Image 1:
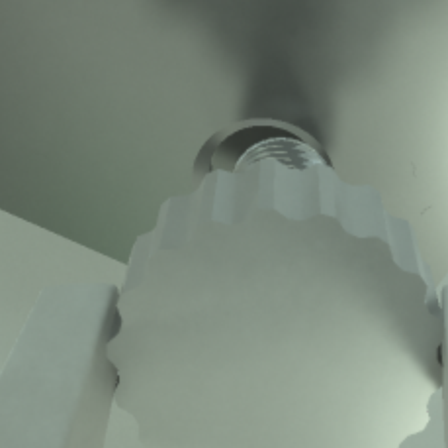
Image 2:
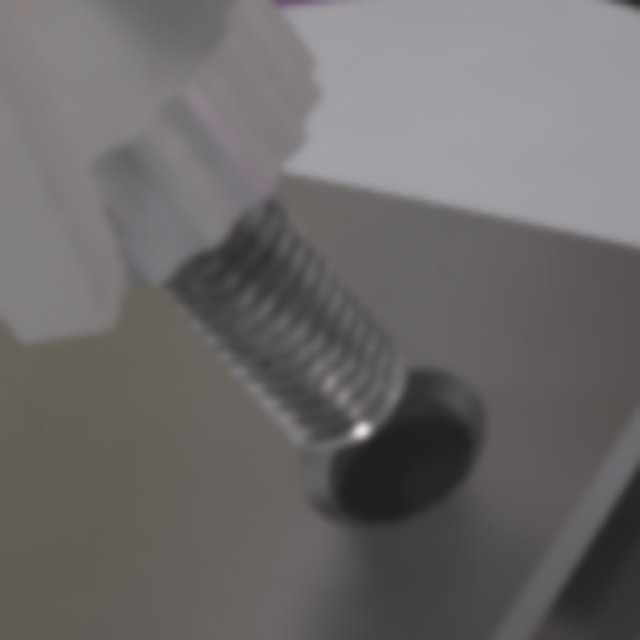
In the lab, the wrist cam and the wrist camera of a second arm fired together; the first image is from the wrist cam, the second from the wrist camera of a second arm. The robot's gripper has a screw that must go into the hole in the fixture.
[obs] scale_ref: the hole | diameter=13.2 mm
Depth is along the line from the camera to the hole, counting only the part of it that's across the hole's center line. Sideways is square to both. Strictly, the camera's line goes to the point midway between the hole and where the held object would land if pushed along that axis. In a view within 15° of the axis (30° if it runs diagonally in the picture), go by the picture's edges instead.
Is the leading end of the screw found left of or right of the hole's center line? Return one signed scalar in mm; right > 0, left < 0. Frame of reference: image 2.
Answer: -1.1

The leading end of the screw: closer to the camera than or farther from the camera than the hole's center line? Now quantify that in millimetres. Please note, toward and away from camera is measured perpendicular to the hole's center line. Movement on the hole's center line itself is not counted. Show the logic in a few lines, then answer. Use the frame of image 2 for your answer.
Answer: Image 2: tip at [348, 398], hole at [391, 446]
Image 1: tip at [281, 184], hole at [264, 182]
Let g be the gap along the axis, d the offset away from image 2's camera, and s the offset to the right in image 2
s ≈ -1.1 mm
In image 2 it looks 5.3 mm out along the axis: 0.7 g + 0.71 d = 5.3
In image 1 it looks 0.0 mm out along the axis: 0.52 g - 0.48 d + 0.7 s = 0.0
Solving: g = 4.4 mm, d = 3.1 mm
Answer: 3.1 mm farther

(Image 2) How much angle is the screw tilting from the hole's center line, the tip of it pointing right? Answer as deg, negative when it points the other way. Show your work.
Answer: Tip at [348, 398]
30 mm back along its center line: [148, 154]
If it were straight, that would be at [198, 147]
The difference has a component of 47.0 px left
At about 13.41 px/mm, that's 47.0 / 13.41 = 3.5 mm
Its rear end leans asin(3.5 / 30) = 7° that way, so its tip points right
Answer: 7

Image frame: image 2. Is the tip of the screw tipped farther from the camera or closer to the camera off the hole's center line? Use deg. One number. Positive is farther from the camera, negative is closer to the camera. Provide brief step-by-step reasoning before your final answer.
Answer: Tip at [348, 398]
30 mm back along its center line: [148, 154]
If it were straight, that would be at [198, 147]
The difference has a component of 23.4 px farther from the camera
At about 7.61 px/mm, that's 23.4 / 7.61 = 3.1 mm
Its rear end leans asin(3.1 / 30) = 6° that way, so its tip points closer to the camera
Answer: -6
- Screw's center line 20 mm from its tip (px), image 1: [280, 262]
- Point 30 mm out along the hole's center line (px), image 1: [248, 342]
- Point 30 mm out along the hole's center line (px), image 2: [248, 202]
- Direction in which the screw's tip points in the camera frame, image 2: [0.49, 0.57, 0.66]
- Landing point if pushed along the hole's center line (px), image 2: [366, 429]
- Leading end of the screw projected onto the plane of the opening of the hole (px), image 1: [283, 164]
